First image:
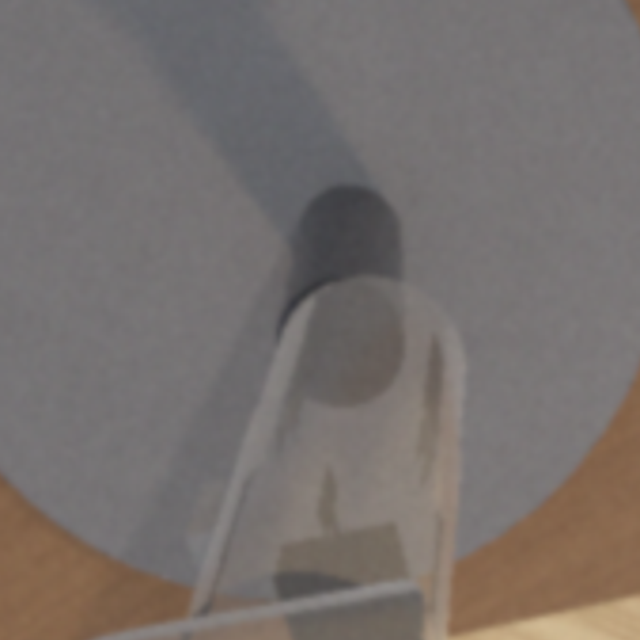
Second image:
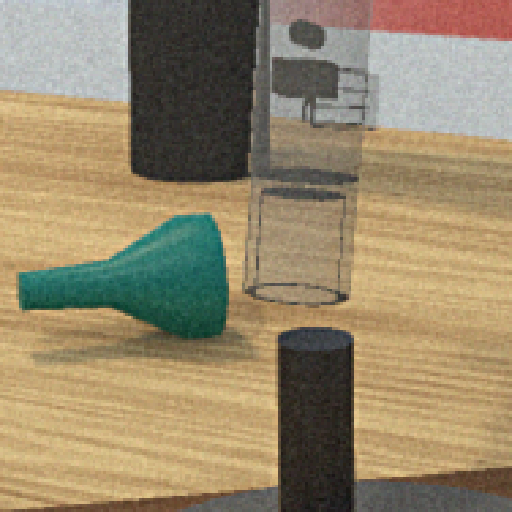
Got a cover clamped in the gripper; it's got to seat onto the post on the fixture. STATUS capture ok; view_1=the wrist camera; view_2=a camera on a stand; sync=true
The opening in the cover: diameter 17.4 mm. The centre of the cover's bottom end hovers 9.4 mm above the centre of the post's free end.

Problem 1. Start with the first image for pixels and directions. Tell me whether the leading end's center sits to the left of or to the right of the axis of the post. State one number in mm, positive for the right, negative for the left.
+3.8
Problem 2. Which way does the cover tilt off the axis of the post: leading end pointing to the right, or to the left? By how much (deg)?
right, 4 degrees
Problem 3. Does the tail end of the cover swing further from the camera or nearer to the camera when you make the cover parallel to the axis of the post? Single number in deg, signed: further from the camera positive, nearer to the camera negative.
-6
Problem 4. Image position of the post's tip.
(340, 344)
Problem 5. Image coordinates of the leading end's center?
(370, 368)
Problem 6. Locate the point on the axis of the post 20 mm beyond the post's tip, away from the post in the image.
(336, 395)
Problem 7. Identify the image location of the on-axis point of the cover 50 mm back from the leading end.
(328, 579)
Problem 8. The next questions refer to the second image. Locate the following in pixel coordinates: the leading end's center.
(296, 294)
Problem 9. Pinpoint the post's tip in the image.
(315, 338)
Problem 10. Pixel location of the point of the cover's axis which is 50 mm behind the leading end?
(312, 54)
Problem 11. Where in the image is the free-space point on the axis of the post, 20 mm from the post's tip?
(314, 244)
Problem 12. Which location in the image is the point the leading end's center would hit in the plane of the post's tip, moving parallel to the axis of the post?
(296, 338)
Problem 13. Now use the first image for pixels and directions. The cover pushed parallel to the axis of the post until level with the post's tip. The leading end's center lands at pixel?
(371, 345)
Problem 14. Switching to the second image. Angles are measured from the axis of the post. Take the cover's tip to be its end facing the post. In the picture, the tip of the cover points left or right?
left
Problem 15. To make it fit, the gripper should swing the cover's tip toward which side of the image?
Right
